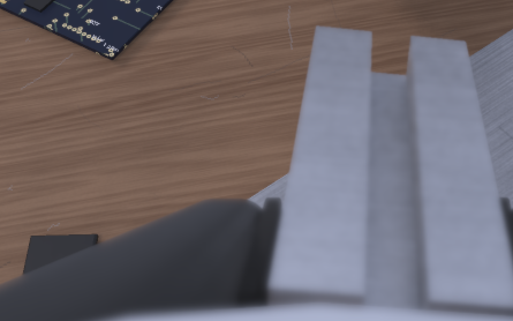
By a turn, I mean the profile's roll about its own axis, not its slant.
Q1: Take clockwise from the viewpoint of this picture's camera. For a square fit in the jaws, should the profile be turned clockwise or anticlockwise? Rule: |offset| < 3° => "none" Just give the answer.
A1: anticlockwise
